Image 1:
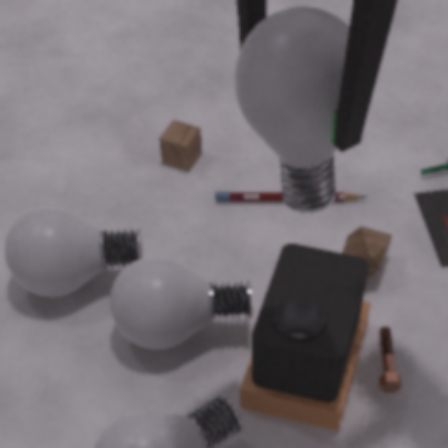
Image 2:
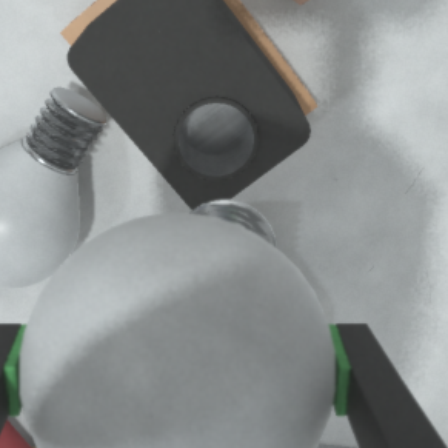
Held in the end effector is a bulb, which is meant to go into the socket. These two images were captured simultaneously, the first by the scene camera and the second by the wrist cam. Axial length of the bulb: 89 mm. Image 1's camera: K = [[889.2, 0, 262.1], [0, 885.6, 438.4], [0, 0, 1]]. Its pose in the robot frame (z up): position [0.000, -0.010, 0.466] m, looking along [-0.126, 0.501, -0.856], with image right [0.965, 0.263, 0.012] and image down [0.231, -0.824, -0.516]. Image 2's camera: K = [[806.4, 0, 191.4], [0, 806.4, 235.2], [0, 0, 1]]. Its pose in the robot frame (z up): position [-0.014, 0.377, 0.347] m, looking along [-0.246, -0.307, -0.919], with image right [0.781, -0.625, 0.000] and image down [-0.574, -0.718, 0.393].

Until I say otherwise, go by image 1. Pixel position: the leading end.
(309, 198)
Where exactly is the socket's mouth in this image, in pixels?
(300, 318)
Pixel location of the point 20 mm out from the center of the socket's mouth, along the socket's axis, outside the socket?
(301, 295)
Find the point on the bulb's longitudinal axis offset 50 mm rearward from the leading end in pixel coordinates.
(303, 101)
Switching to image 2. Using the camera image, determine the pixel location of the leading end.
(227, 244)
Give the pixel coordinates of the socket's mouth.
(216, 140)
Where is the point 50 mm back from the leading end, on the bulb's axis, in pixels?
(188, 342)
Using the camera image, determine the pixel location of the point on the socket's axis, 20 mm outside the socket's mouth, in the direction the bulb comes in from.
(217, 157)
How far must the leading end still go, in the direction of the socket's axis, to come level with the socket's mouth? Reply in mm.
92.2 mm
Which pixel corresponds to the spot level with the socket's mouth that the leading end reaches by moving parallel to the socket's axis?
(217, 141)
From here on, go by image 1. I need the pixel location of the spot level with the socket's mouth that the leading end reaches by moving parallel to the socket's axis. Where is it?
(300, 319)
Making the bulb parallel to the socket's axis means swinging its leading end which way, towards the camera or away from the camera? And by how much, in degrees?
away, 9 degrees
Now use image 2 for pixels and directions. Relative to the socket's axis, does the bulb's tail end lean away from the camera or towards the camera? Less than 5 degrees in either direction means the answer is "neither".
neither
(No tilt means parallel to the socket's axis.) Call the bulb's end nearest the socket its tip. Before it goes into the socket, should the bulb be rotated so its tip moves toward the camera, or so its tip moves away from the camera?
It should be rotated so its tip moves toward the camera.
